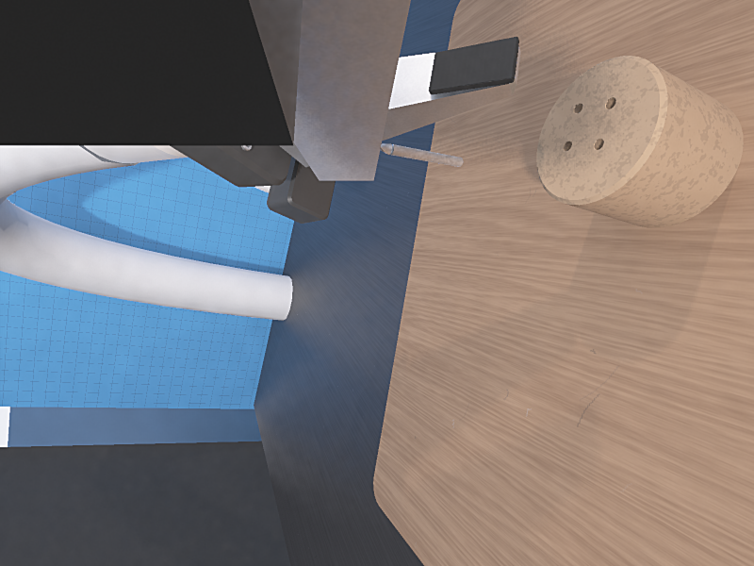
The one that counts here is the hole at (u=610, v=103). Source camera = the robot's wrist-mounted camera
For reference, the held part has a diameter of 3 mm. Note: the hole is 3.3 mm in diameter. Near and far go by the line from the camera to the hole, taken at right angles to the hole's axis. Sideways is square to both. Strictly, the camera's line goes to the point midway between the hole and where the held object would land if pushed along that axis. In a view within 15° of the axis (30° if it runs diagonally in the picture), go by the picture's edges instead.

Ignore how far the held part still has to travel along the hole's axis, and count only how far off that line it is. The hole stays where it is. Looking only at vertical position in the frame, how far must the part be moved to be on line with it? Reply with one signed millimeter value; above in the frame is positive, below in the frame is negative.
+30.9 mm
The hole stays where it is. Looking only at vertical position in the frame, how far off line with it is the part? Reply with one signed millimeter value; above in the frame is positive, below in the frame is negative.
-30.9 mm
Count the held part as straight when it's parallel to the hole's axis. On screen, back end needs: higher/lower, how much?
Higher, 5°
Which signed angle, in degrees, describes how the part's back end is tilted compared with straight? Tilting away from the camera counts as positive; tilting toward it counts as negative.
-4°
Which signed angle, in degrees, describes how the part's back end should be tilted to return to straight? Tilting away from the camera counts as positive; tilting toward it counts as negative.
+4°
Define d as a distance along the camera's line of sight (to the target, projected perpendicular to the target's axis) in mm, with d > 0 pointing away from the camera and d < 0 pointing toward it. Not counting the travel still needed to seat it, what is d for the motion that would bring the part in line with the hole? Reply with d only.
-11.6
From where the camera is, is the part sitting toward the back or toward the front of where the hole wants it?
back
